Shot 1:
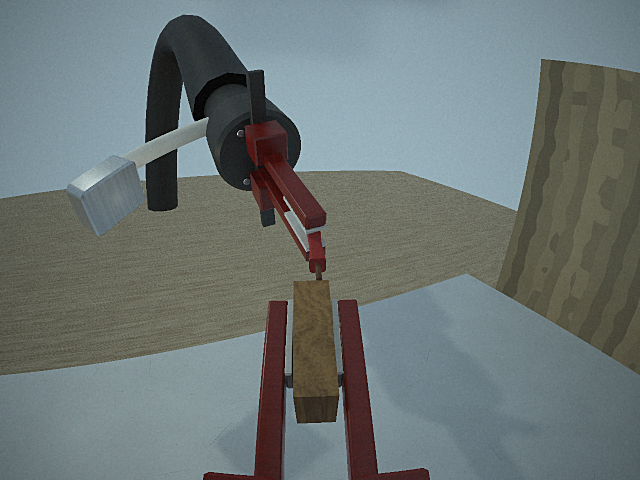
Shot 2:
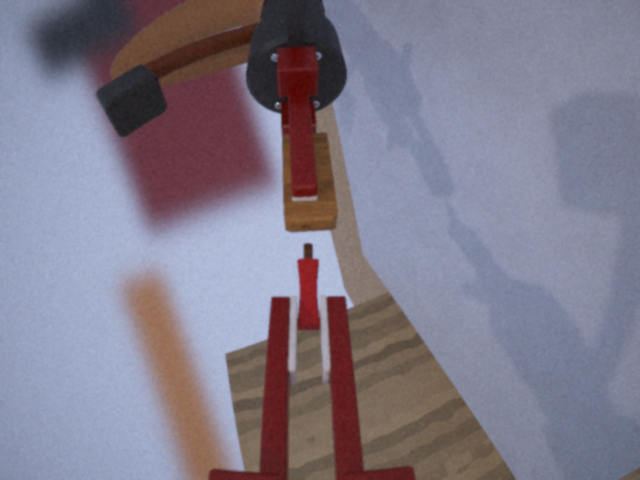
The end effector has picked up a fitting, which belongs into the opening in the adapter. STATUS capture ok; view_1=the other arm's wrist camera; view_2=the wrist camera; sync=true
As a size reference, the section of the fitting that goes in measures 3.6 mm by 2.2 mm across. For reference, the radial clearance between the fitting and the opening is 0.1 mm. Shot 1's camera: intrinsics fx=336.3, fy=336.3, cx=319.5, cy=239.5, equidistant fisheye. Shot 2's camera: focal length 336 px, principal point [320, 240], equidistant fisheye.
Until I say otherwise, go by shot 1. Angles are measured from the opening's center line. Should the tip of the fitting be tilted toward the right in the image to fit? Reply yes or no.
no
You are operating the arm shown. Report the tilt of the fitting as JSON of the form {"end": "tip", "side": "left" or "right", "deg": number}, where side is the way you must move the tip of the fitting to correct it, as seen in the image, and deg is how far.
{"end": "tip", "side": "left", "deg": 2.2}
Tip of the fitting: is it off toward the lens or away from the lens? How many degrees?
Away from the lens, 3.4°
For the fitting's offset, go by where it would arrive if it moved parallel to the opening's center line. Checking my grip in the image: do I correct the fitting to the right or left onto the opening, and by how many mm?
Left, 3 mm
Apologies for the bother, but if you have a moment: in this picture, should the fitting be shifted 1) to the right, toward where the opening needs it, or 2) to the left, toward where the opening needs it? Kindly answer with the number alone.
2
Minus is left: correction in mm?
-3 mm
